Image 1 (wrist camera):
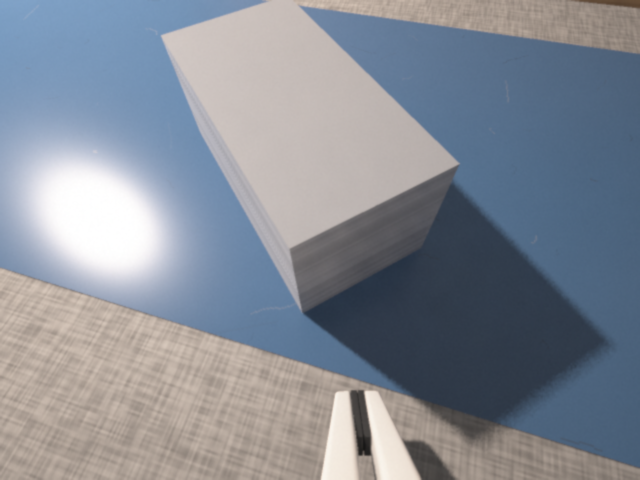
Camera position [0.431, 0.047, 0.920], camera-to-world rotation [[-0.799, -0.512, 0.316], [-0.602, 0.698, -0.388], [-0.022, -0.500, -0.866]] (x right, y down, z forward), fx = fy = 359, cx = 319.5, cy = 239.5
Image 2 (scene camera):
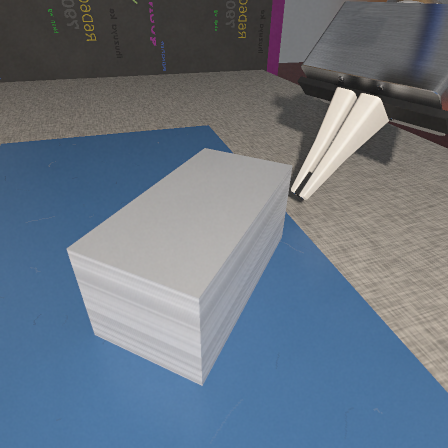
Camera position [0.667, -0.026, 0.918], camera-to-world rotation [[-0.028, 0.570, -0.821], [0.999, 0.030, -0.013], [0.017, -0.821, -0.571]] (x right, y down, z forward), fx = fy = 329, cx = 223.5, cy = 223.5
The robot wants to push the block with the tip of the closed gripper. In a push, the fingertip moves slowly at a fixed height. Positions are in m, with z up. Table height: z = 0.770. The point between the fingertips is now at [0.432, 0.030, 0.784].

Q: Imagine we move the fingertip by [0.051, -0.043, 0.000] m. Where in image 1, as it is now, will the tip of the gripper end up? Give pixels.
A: [315, 237]

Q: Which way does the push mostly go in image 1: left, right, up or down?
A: up

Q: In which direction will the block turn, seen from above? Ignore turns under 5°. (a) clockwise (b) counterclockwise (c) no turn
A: c
